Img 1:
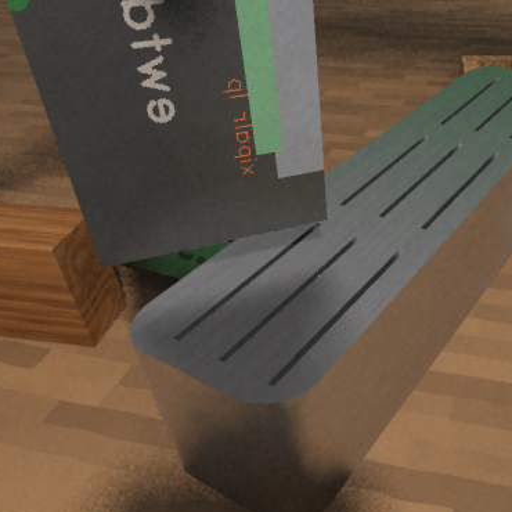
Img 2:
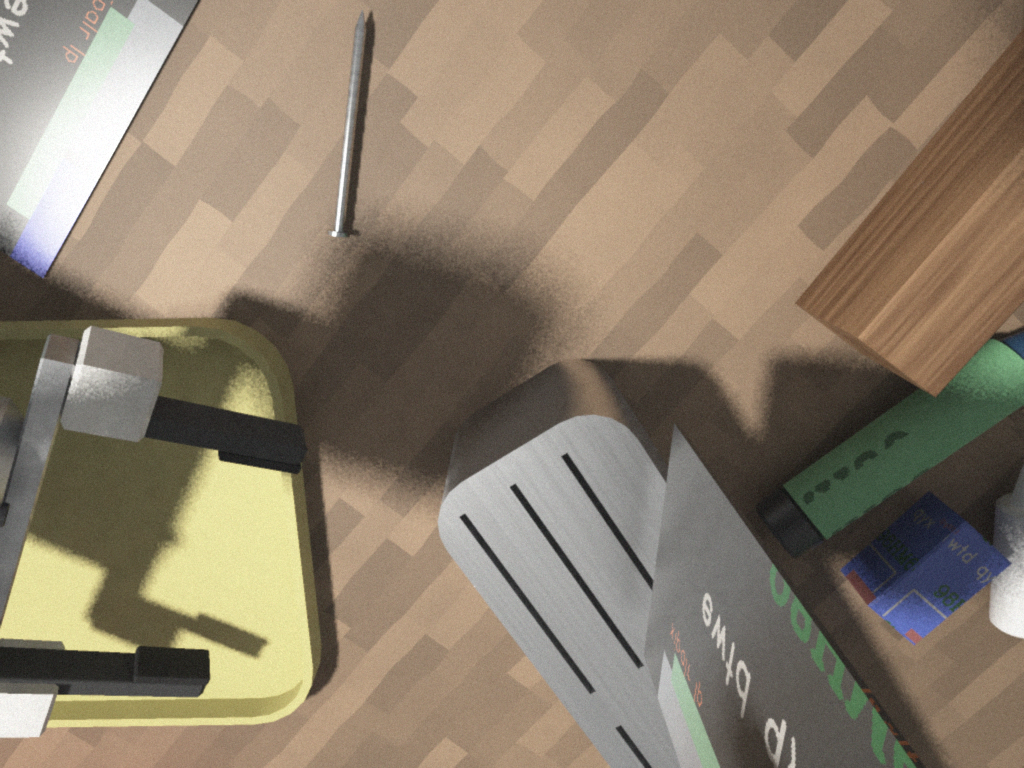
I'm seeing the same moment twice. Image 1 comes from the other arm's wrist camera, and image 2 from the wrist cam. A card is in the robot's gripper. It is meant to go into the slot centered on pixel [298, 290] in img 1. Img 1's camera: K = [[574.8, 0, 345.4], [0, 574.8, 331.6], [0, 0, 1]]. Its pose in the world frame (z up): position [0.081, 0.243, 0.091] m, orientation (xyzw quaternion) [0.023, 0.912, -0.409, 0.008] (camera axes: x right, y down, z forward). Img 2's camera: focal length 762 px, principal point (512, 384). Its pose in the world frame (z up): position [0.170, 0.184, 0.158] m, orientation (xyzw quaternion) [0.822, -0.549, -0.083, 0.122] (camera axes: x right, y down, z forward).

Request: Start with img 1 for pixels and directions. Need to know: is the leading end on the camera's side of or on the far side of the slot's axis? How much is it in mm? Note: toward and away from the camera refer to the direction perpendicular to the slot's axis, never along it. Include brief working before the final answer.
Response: Img 1: leading end at (220, 242), slot at (298, 290)
Img 2: leading end at (660, 545), slot at (579, 579)
Let g be the gap along the axis, d the offset away from img 1's camera, and s the offset to the right in img 1
s ≈ -16.5 mm
In img 1 it looks 13.4 mm out along the axis: 0.8 g + 0.6 d + 0.05 s = 13.4
In img 2 it looks 17.6 mm across the axis (right is positive): 0.93 d - 0.37 s = 17.6
Solving: g = 8.5 mm, d = 12.4 mm
Final answer: far side, 12.4 mm
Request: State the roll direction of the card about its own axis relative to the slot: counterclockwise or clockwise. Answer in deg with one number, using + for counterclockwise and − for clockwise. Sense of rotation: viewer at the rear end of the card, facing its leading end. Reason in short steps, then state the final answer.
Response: Across its leading end, its midline runs from (108, 266) to (321, 220)
Matched to the slot, that would run from (136, 296) to (285, 200)
So it's rolled about 36° clockwise
Final answer: -36
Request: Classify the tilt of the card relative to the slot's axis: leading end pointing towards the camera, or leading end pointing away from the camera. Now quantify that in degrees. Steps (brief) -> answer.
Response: If it were straight, the card would be seen about 58° from end-on
It's seen about 62° from end-on
Its rear end leans 62 - 58 = 4° away from the camera, so its leading end points towards the camera
Final answer: towards, 4 degrees
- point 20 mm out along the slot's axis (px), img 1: (290, 216)
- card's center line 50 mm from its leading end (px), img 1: (172, 3)
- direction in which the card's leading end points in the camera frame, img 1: [0.04, 0.78, 0.62]
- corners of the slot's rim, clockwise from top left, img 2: (511, 489), (517, 486), (642, 663), (636, 666)
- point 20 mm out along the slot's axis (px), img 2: (587, 634)
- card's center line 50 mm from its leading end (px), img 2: (741, 721)
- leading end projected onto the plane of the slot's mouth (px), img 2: (652, 525)
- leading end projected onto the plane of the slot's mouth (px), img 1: (226, 271)
